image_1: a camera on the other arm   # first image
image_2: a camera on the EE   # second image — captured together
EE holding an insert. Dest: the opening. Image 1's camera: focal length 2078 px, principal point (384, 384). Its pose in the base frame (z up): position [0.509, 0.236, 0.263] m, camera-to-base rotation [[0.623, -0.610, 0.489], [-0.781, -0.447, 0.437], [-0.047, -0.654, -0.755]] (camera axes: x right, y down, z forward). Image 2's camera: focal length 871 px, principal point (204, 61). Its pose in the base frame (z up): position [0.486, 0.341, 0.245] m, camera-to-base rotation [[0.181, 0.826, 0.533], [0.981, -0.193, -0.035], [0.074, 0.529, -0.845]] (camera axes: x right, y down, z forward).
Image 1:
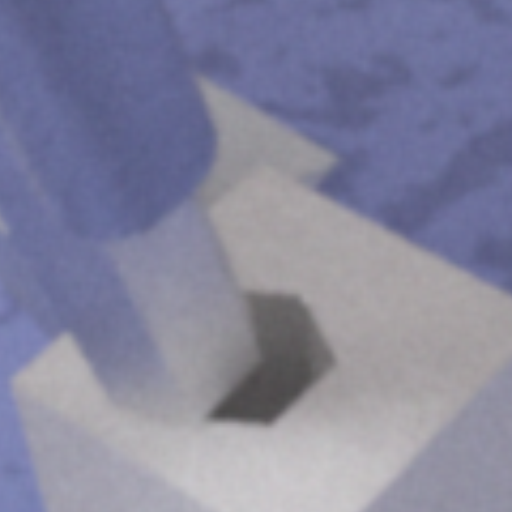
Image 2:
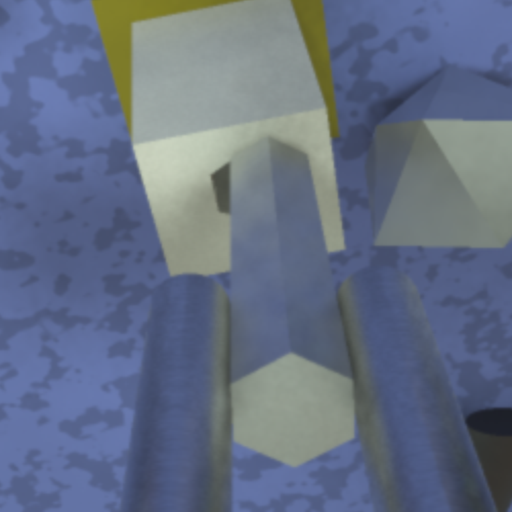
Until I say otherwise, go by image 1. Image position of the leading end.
(178, 346)
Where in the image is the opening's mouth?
(237, 354)
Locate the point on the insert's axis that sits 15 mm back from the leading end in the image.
(139, 270)
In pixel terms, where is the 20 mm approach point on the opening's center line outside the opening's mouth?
(216, 212)
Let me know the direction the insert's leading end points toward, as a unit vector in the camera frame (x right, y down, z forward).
[0.16, 0.46, 0.88]
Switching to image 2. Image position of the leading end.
(269, 176)
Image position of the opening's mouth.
(256, 185)
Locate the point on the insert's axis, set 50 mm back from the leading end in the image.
(284, 329)
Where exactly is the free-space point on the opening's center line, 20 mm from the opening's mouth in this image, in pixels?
(270, 255)
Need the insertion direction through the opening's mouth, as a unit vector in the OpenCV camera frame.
[-0.07, -0.53, 0.85]
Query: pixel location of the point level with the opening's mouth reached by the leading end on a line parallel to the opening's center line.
(267, 164)
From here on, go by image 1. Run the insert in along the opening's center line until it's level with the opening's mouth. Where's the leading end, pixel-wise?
(183, 372)
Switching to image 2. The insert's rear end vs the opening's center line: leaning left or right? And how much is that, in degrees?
Left, 3°
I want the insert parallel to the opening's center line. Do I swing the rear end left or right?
Right
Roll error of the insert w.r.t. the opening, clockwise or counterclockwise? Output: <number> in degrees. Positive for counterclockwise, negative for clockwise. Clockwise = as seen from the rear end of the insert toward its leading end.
-7
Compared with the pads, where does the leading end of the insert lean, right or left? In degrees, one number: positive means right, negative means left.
0
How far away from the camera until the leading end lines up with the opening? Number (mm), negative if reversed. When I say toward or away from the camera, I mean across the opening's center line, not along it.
5.0
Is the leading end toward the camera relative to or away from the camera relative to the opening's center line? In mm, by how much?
Toward, 5.0 mm
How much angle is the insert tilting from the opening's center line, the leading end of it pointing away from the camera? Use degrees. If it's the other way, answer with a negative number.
14
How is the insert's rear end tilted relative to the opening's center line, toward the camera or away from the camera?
Toward
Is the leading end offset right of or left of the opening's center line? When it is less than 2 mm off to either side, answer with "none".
Right
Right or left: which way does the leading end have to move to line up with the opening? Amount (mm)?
Left, 2.9 mm
